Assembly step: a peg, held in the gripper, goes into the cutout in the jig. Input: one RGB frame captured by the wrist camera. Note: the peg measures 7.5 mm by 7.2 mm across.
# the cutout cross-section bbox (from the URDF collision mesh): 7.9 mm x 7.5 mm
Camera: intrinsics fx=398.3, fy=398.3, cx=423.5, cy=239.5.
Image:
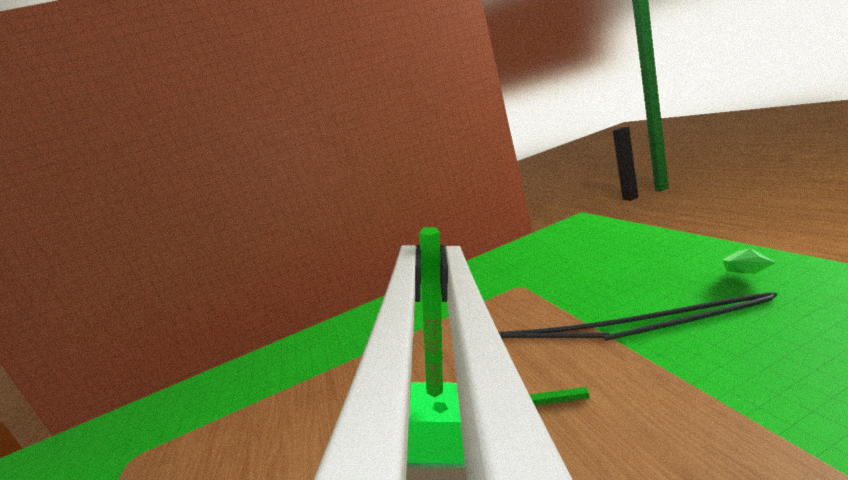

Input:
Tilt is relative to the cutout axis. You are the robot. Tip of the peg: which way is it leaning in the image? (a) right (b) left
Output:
a
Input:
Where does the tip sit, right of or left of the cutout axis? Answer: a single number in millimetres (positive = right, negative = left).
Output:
-2.6
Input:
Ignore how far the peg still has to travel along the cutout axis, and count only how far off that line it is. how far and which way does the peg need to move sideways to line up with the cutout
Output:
2.6 mm right
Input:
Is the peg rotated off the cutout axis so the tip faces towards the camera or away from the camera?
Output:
away
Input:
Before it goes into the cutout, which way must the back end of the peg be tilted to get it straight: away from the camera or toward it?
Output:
The back end must be tilted 8° away from the camera.
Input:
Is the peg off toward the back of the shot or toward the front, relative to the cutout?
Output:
Toward the front
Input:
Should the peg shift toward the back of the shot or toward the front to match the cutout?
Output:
Toward the back
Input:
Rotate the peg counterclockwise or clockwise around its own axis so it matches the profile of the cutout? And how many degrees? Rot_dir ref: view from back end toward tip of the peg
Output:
0°
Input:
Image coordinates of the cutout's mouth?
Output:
(439, 407)
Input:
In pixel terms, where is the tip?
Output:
(434, 390)
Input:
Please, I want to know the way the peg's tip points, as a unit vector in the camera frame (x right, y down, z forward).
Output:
[0.04, 0.90, 0.43]
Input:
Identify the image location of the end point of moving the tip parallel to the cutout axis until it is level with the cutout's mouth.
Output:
(434, 408)
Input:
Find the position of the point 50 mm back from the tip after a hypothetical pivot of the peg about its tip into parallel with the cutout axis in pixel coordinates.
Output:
(436, 290)
